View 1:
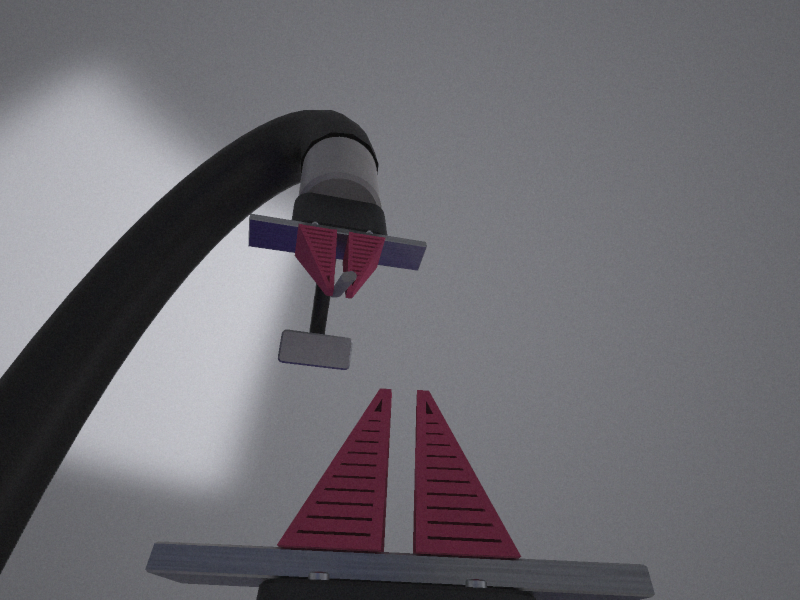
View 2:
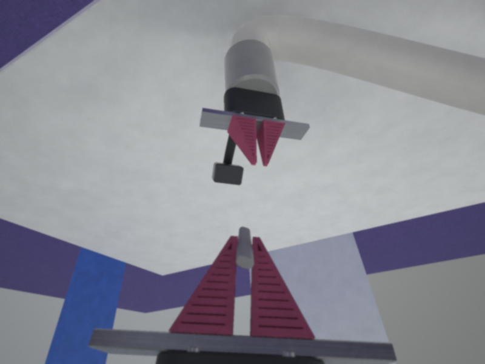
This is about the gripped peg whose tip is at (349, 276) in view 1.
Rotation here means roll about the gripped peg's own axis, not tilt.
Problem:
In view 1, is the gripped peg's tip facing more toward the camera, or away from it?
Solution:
Toward
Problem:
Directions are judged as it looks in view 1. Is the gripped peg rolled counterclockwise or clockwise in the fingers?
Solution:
Counterclockwise
